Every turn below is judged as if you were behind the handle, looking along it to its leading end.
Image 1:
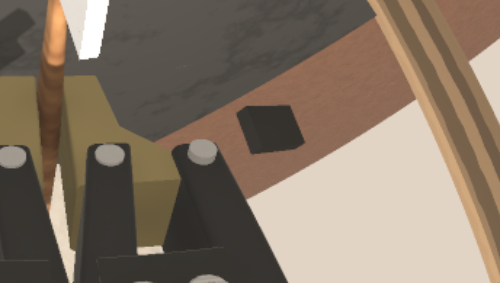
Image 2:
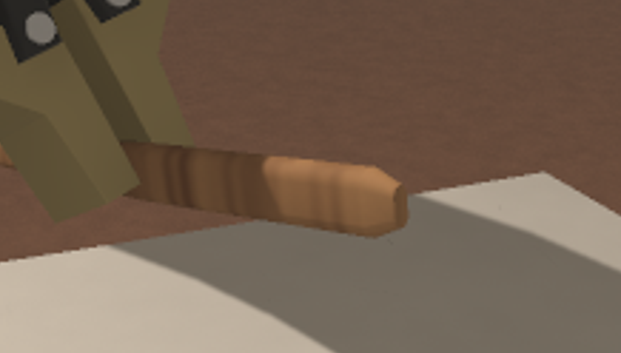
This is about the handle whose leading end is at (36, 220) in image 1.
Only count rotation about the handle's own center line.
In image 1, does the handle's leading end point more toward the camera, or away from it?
Away
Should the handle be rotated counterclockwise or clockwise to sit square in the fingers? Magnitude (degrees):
10 degrees clockwise
